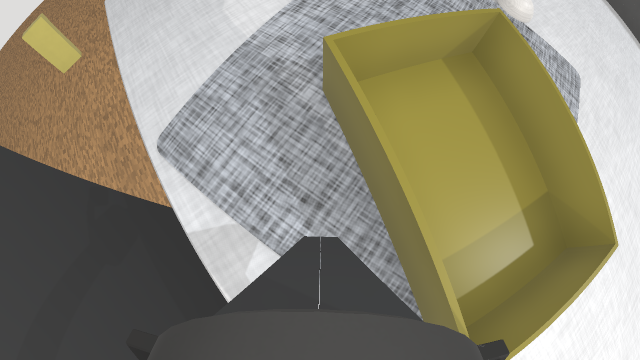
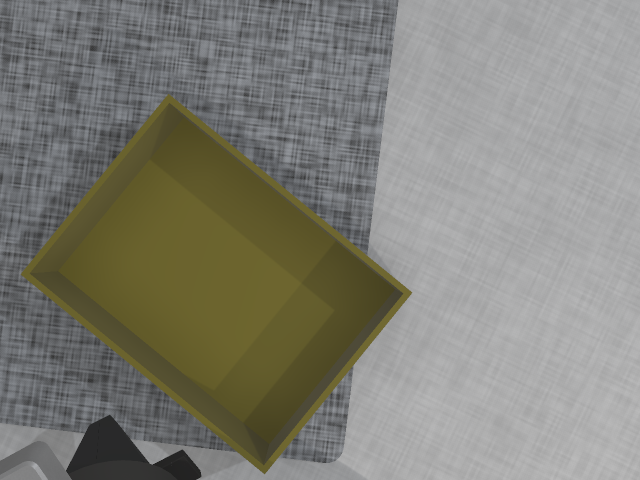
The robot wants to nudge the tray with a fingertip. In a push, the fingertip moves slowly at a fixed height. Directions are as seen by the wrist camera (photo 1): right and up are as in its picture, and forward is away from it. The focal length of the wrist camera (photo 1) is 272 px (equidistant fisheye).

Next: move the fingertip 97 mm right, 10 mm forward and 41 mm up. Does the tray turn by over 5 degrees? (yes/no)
no

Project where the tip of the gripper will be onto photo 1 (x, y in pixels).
(499, 155)

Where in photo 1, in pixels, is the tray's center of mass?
(483, 169)

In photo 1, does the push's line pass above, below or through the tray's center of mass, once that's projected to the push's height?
Through it

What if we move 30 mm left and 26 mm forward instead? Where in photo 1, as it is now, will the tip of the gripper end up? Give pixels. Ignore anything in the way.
(265, 232)

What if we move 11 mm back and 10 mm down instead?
(320, 274)

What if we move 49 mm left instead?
(213, 241)
